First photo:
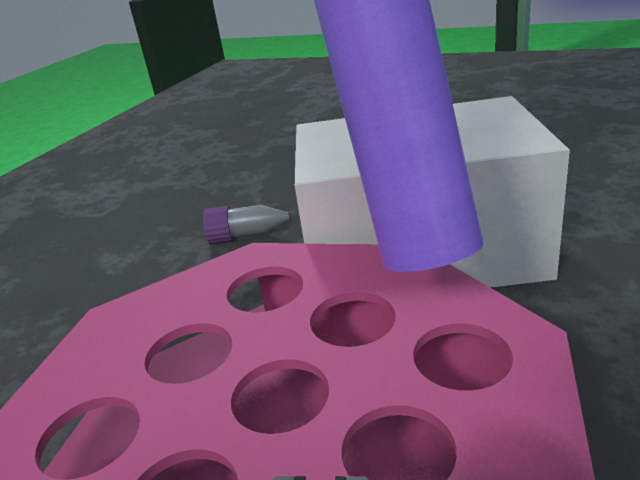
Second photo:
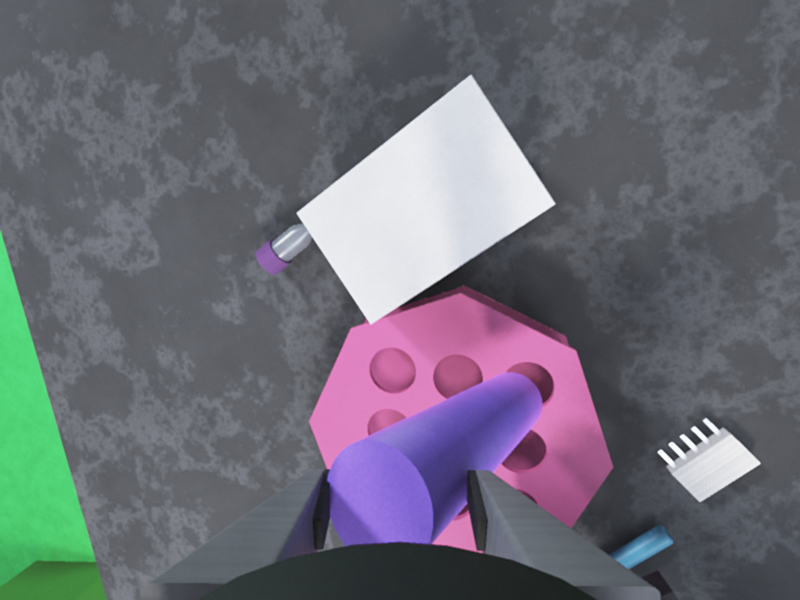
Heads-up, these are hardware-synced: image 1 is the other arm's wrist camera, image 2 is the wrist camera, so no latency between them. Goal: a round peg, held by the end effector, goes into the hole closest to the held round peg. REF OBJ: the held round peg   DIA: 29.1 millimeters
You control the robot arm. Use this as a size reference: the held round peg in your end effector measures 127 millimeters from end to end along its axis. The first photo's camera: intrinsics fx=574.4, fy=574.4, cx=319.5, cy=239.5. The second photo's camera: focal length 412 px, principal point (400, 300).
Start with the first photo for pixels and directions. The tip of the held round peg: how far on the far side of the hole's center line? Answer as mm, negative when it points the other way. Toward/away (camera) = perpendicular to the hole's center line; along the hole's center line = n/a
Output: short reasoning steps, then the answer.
The first photo: tip at (432, 253), hole at (462, 354)
The second photo: tip at (512, 401), hole at (527, 386)
Let g be the gap along the axis, d the offset away from the first photo's camera, and s the offset to the right in the first photo
s ≈ -7.9 mm
In the first photo it looks 28.5 mm out along the axis: 0.74 g + 0.67 d + 0.02 s = 28.5
In the second photo it looks 5.9 mm out along the axis: 0.36 g - 0.92 d - 0.13 s = 5.9
Solving: g = 32.1 mm, d = 7.3 mm
So: 7.3
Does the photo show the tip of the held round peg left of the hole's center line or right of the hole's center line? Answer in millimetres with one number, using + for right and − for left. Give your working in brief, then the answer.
Tip at (432, 253), hole at (462, 354)
Gap along the axis ≈ 32.2 mm
Pushed straight in, it lands at (435, 338)
Its miss has a component of 26.1 px left
Scale that way ≈ 3.3 px/mm
Offset = 26.1 / 3.3 = 7.9 mm
So: -7.9
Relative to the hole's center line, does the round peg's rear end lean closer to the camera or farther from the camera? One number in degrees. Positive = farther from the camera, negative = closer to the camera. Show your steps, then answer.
If it were straight, the round peg would be seen about 57° from end-on
It's seen about 74° from end-on
Its rear end leans 74 - 57 = 17° farther from the camera, so its tip points closer to the camera
So: 17
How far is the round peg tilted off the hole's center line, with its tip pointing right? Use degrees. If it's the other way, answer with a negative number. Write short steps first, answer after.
Tip at (432, 253)
50 mm back along its center line: (390, 80)
If it were straight, that would be at (426, 81)
The difference has a component of 39.4 px left
At about 3.93 px/mm, that's 39.4 / 3.93 = 10.0 mm
Its rear end leans asin(10.0 / 50) = 12° that way, so its tip points right
So: 12
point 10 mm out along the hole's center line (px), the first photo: (461, 329)
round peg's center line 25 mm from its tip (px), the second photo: (498, 412)
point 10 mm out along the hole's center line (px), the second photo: (528, 393)
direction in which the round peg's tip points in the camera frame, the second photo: [0.49, 0.03, 0.87]
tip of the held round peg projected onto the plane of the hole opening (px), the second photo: (509, 379)
